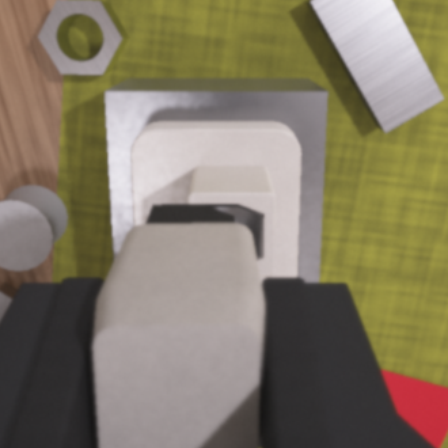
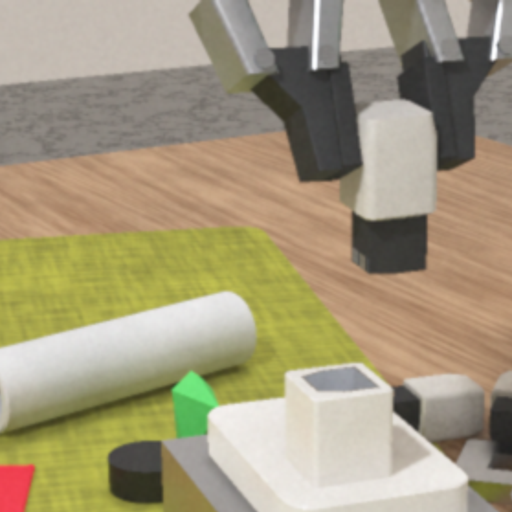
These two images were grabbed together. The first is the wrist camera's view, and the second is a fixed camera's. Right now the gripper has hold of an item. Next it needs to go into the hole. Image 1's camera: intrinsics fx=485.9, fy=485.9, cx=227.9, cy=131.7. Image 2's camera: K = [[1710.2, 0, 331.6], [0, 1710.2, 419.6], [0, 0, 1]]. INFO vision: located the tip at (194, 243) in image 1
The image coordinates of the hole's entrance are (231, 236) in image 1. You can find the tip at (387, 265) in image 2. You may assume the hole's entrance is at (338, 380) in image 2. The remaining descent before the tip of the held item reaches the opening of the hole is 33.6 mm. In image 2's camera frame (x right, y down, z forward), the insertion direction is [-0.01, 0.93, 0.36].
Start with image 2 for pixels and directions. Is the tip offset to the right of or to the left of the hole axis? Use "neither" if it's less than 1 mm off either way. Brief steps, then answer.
Tip at (387, 265), hole at (338, 380)
Gap along the axis ≈ 33.6 mm
Pushed straight in, it lands at (384, 395)
Its miss has a component of 46.4 px right
Scale that way ≈ 3.97 px/mm
Offset = 46.4 / 3.97 = 11.7 mm
=> right

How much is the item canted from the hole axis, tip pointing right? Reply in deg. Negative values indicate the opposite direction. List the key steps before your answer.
Tip at (387, 265)
30 mm back along its center line: (387, 142)
If it were straight, that would be at (389, 142)
The difference has a component of 2.1 px left
At about 4.25 px/mm, that's 2.1 / 4.25 = 0.5 mm
Its rear end leans asin(0.5 / 30) = 1° that way, so its tip points right
=> 1

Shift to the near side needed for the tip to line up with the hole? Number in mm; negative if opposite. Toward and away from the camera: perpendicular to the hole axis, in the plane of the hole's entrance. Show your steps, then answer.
Image 2: tip at (387, 265), hole at (338, 380)
Image 1: tip at (194, 243), hole at (231, 236)
Let g be the gap along the axis, d the offset away from image 2's camera, and s the offset to the right in image 2
s ≈ 11.7 mm
In image 2 it looks 28.0 mm out along the axis: 0.94 g + 0.34 d = 28.0
In image 1 it looks 1.3 mm out along the axis: 0.42 g + 0.83 d - 0.36 s = 1.3
Solving: g = 33.5 mm, d = -10.3 mm
=> -10.3
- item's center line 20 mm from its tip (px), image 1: (187, 305)
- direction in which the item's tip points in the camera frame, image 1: [-0.03, -0.20, 0.98]
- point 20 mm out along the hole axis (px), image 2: (339, 305)
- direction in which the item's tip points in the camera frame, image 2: [0.01, 0.92, 0.39]
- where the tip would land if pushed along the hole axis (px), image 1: (203, 183)
